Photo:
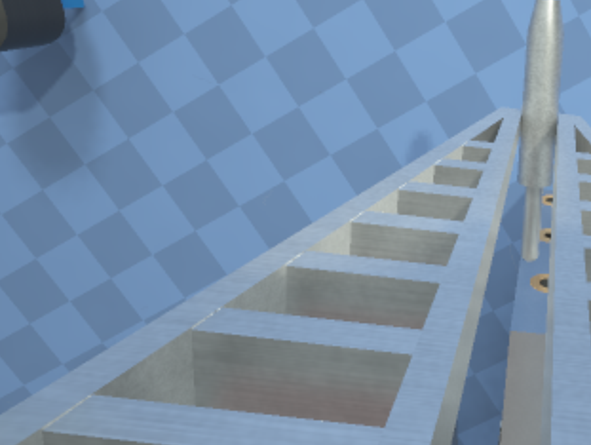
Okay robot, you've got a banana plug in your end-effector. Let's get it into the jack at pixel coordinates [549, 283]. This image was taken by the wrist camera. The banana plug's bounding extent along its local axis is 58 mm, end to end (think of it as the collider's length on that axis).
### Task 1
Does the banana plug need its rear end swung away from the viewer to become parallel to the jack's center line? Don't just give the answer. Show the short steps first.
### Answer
If it were straight, the banana plug would be seen about 63° from end-on
It's seen about 66° from end-on
Its rear end leans 66 - 63 = 3° away from the viewer, so its tip points toward the viewer
Answer: no
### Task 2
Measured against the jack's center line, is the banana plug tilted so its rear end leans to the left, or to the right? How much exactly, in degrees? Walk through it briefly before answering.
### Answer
Tip at (529, 258)
50 mm back along its center line: (545, 36)
If it were straight, that would be at (550, 37)
The difference has a component of 5.0 px to the left
At about 4.78 px/mm, that's 5.0 / 4.78 = 1.0 mm
Its rear end leans asin(1.0 / 50) = 1° that way, so its tip points to the right
Answer: left, 1 deg
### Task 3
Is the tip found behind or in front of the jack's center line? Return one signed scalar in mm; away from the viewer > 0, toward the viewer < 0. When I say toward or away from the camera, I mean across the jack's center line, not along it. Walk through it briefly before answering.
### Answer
Tip at (529, 258), jack at (549, 283)
Gap along the axis ≈ 10.6 mm
Pushed straight in, it lands at (525, 301)
Its miss has a component of 20.3 px toward the viewer
Scale that way ≈ 2.17 px/mm
Offset = 20.3 / 2.17 = 9.4 mm
Answer: -9.4
